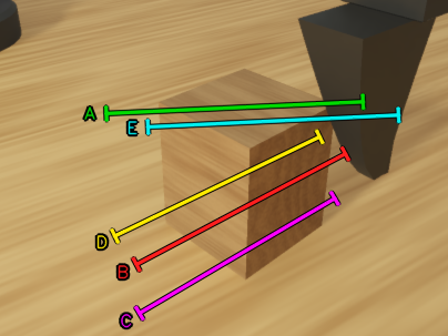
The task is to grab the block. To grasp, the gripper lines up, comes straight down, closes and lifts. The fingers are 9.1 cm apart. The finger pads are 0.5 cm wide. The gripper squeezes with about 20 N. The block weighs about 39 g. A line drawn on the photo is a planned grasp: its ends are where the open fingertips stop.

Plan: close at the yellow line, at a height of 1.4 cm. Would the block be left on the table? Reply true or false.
false
